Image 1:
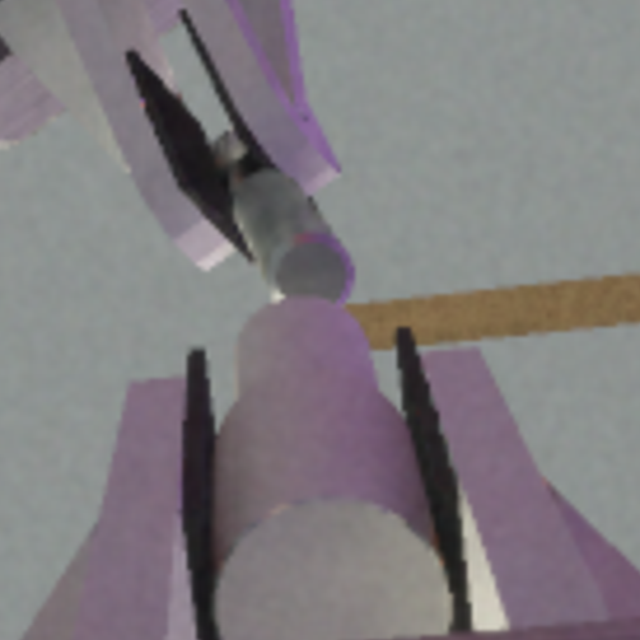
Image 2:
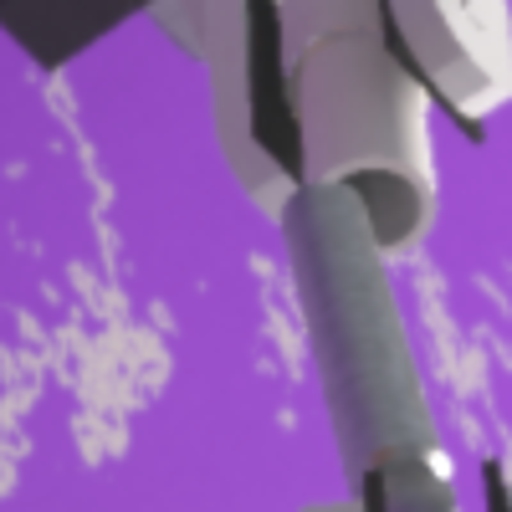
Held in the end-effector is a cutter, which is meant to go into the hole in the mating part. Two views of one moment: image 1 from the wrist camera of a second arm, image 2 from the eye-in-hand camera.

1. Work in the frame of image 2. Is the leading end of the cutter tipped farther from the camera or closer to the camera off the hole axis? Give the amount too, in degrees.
Closer, 1°
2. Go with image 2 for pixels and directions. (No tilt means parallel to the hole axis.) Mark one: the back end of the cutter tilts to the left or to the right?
right
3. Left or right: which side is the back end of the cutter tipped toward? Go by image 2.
Right
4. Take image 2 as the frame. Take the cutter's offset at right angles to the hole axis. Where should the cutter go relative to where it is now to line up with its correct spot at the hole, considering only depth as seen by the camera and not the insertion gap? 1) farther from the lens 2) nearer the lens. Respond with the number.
1
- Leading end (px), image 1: [311, 277]
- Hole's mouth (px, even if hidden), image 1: [301, 362]
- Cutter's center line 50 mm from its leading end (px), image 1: [252, 178]
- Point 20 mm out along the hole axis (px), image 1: [292, 284]
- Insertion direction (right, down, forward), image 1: [-0.07, 0.15, -0.99]
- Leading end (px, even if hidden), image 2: [320, 210]
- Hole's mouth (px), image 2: [372, 209]
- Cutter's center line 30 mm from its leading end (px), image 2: [391, 455]
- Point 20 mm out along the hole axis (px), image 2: [388, 358]
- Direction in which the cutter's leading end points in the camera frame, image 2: [-0.12, -0.55, 0.83]
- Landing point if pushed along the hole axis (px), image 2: [318, 179]
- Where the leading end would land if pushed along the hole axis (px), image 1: [314, 294]
